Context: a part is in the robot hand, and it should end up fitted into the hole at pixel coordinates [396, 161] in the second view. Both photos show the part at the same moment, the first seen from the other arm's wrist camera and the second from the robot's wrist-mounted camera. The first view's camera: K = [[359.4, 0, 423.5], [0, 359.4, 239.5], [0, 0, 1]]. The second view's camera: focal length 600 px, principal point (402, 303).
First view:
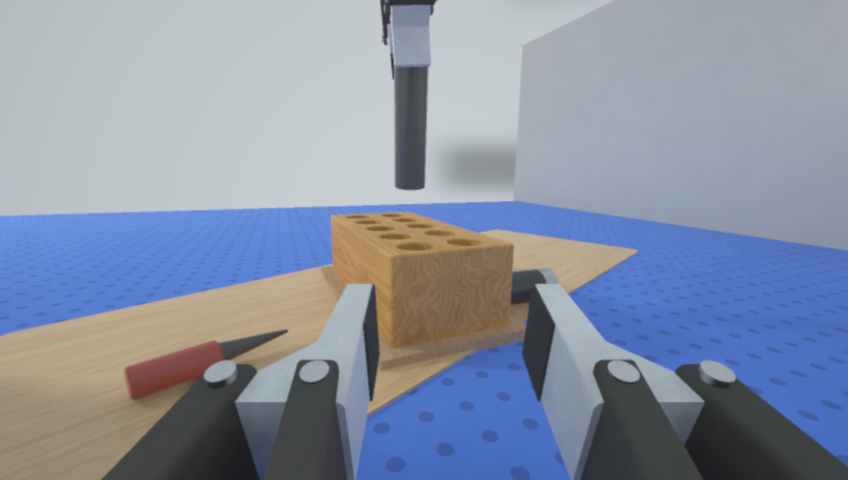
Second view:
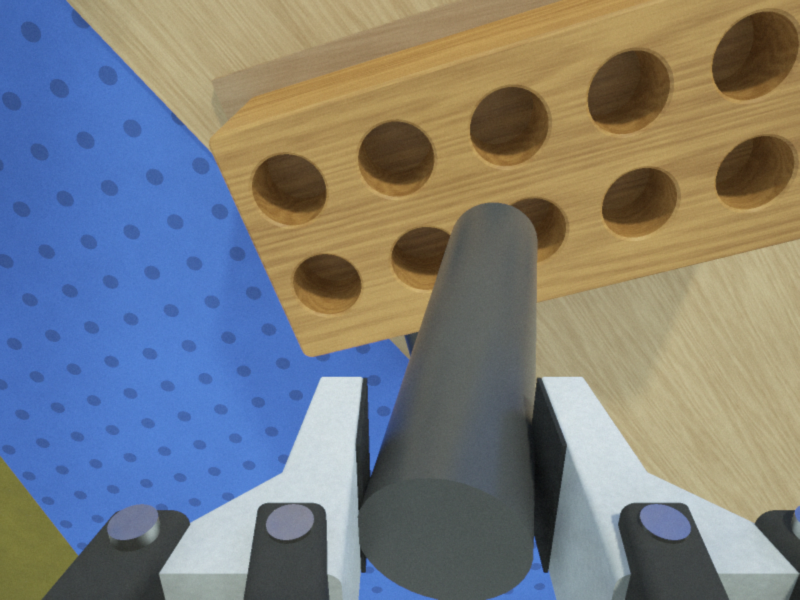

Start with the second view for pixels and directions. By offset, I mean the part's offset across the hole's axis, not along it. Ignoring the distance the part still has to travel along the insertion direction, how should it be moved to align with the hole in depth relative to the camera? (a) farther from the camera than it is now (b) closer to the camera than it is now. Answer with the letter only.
b

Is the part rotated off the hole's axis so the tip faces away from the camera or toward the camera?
away
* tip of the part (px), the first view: (409, 186)
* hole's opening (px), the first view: (396, 236)
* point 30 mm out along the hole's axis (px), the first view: (395, 192)
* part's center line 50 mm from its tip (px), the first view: (410, 115)
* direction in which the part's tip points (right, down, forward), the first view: [-0.03, 0.92, 0.39]
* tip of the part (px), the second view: (493, 243)
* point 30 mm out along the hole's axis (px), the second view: (394, 196)
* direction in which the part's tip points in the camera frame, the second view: [0.20, -0.48, 0.85]
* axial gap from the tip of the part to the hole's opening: 32.4 mm
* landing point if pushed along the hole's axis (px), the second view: (479, 199)
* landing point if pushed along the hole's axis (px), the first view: (409, 229)
